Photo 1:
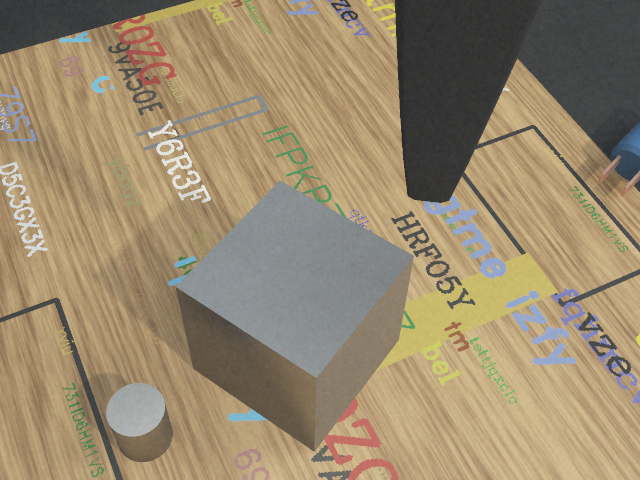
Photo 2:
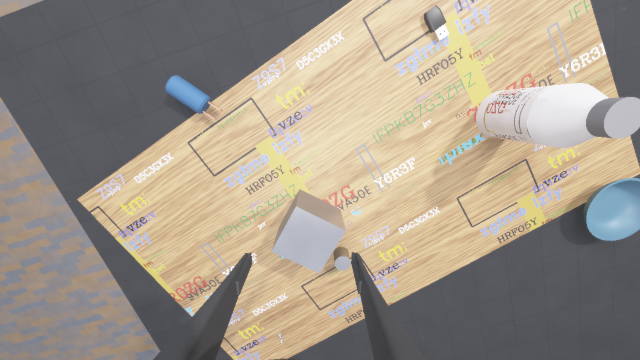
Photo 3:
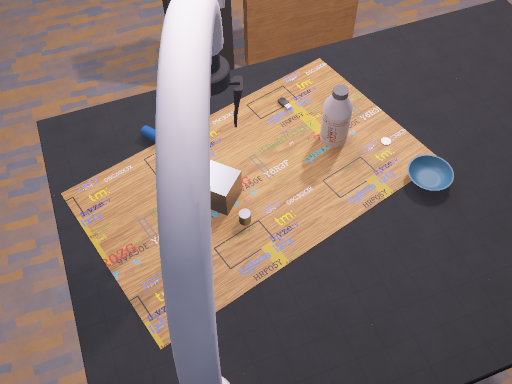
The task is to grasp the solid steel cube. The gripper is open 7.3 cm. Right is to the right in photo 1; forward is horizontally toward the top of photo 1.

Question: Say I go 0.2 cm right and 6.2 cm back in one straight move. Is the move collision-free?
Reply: Yes
